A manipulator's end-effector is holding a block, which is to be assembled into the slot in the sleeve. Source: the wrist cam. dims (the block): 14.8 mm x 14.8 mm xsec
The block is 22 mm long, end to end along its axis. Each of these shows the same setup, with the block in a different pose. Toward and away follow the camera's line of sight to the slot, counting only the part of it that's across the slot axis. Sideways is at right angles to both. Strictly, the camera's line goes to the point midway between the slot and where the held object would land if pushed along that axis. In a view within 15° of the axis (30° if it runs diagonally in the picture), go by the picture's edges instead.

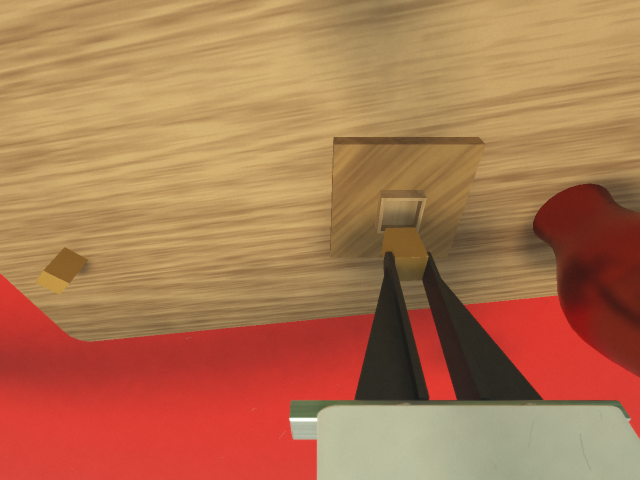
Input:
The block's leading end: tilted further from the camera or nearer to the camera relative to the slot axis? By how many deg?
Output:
1° nearer
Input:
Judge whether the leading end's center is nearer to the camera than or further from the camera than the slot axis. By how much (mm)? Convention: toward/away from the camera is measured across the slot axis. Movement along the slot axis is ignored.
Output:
2.5 mm further
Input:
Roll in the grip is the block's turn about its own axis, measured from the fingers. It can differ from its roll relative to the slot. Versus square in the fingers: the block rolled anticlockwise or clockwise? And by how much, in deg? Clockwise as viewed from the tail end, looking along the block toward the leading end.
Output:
0°
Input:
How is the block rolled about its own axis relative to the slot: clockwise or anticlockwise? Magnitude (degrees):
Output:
0°
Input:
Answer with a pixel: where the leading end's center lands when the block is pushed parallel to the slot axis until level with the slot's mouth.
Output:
(393, 222)

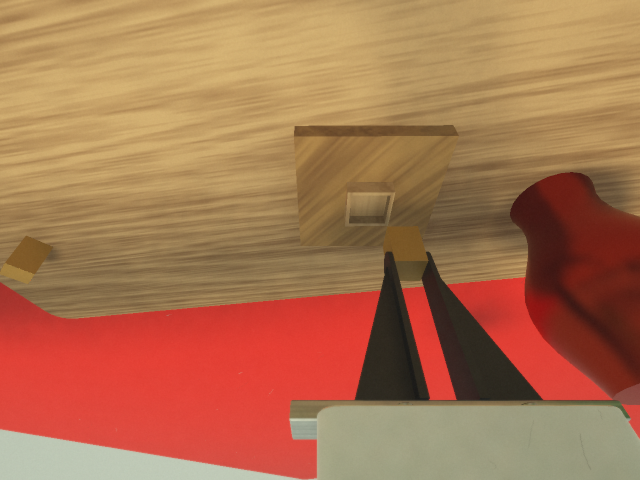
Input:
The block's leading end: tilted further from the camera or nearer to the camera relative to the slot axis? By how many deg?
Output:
1° further
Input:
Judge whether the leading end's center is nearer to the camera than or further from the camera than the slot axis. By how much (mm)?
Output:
11.6 mm further
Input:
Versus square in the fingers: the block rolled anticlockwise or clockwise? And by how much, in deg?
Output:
0°
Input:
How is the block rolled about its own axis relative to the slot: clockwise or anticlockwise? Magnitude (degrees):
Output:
0°
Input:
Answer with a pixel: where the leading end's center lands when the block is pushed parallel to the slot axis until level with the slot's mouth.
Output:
(396, 221)
